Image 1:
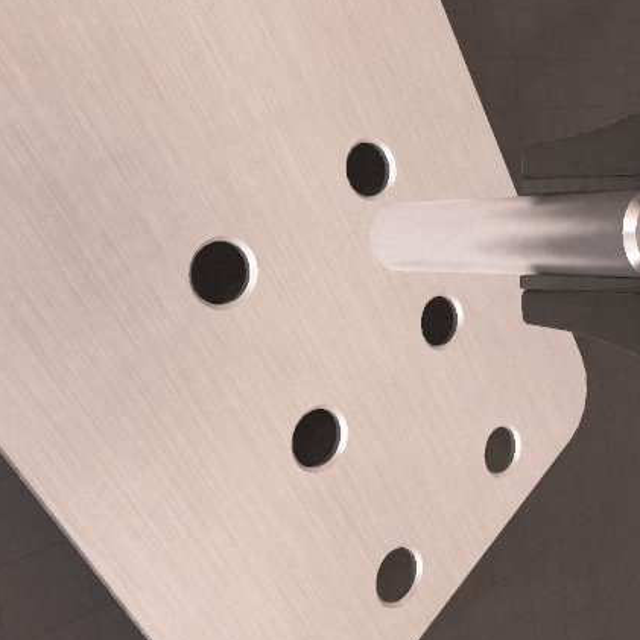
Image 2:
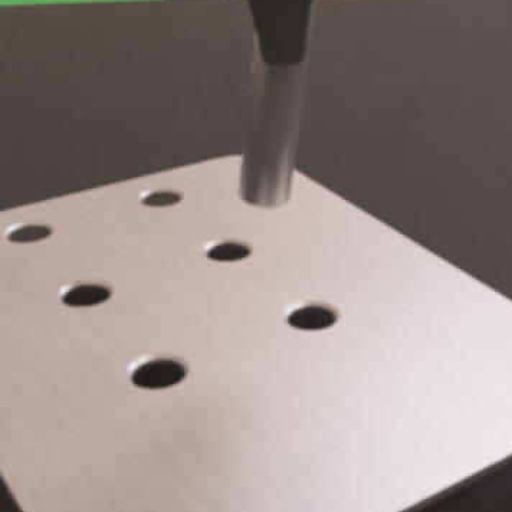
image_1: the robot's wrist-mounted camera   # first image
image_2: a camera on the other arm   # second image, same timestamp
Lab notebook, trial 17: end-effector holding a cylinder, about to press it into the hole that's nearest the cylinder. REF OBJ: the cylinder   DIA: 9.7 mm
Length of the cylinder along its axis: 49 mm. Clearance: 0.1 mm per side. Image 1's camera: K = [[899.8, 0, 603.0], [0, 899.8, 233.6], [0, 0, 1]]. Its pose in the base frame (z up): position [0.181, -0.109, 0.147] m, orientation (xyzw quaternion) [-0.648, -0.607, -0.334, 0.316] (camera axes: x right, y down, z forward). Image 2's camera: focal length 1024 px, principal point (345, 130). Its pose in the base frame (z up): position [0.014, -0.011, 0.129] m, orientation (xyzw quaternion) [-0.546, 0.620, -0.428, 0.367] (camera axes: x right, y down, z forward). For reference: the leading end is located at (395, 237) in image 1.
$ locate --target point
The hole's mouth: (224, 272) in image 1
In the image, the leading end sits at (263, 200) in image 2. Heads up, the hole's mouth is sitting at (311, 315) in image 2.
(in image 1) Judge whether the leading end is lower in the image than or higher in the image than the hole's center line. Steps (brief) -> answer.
Leading end at (395, 237), hole at (224, 272)
Gap along the axis ≈ 28.4 mm
Pushed straight in, it lands at (276, 237)
Its miss has a component of 36.4 px up in the image
Scale that way ≈ 6.3 px/mm
Offset = 36.4 / 6.3 = 5.8 mm
Final answer: higher

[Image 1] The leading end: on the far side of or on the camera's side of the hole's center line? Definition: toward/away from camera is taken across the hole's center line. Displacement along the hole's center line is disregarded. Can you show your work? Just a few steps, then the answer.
Image 1: leading end at (395, 237), hole at (224, 272)
Image 2: leading end at (263, 200), hole at (311, 315)
Let g be the gap along the axis, d the offset away from image 1's camera, and s the offset downward in image 1
s ≈ -5.8 mm
In image 1 it looks 22.4 mm out along the axis: 0.53 g + 0.85 d + 0.03 s = 22.4
In image 2 it looks 21.1 mm out along the axis: 0.85 g + 0.52 s = 21.1
Solving: g = 28.4 mm, d = 8.9 mm
Final answer: far side

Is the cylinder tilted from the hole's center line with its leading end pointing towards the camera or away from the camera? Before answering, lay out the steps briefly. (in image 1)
If it were straight, the cylinder would be seen about 42° from end-on
It's seen about 35° from end-on
Its back end leans 42 - 35 = 7° towards the camera, so its leading end points away from the camera
Final answer: away

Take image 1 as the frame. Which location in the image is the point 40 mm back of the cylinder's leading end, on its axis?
(598, 233)

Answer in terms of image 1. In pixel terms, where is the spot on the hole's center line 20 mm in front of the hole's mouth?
(305, 275)

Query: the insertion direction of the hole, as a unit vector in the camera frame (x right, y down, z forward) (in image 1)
[-0.82, 0.00, 0.58]

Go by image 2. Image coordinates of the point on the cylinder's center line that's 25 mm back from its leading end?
(278, 73)

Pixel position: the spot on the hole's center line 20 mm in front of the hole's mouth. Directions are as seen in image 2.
(311, 226)

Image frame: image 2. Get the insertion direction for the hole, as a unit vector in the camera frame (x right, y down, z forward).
[-0.01, 0.93, 0.36]

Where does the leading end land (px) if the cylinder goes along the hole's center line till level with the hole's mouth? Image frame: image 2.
(265, 331)
